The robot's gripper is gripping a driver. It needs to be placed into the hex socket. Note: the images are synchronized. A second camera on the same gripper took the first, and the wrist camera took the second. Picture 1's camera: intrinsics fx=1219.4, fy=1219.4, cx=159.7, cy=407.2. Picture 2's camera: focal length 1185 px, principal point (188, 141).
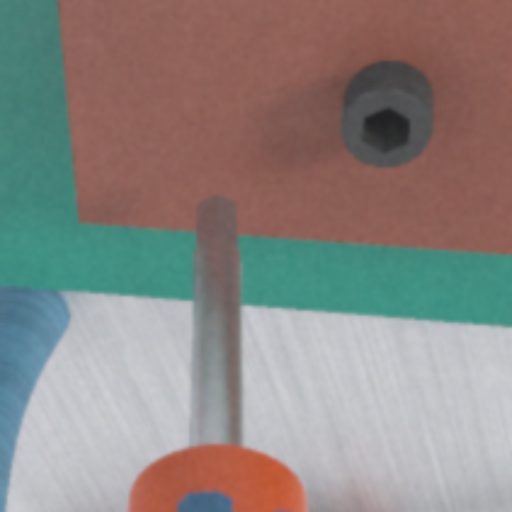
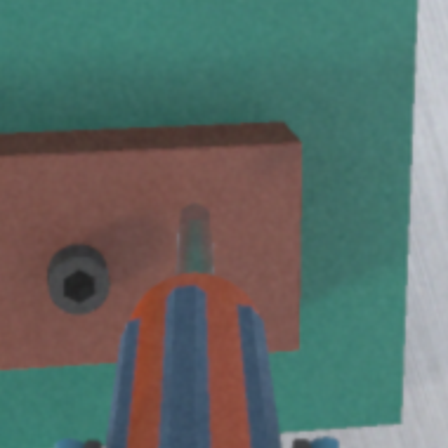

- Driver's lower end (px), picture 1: (216, 211)
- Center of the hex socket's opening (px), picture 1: (386, 130)
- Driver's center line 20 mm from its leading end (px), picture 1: (217, 306)
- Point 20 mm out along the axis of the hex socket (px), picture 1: (379, 224)
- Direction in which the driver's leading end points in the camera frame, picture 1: [0.03, -0.70, 0.71]
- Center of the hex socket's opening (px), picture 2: (79, 286)
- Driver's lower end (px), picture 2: (194, 217)
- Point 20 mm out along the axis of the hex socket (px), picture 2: (84, 331)
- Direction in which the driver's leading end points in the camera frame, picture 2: [0.00, -0.25, 0.97]
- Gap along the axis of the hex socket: 2 mm
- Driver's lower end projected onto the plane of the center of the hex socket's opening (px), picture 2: (193, 214)
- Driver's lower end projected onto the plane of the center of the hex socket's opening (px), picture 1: (218, 203)
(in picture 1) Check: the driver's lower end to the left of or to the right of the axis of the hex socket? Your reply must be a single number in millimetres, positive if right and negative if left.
-20
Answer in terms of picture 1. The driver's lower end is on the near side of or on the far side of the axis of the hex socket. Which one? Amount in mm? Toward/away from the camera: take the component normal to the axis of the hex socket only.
14 mm to the far side
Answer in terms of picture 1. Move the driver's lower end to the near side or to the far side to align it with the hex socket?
Near side
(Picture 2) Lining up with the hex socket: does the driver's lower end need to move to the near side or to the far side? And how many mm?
8 mm to the far side
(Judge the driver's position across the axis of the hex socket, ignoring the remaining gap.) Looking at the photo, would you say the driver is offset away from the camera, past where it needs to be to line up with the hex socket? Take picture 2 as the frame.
No
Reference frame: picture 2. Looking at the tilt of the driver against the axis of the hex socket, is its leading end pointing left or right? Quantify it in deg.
7° right
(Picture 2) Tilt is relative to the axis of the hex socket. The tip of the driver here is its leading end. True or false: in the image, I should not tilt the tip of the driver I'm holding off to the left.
False
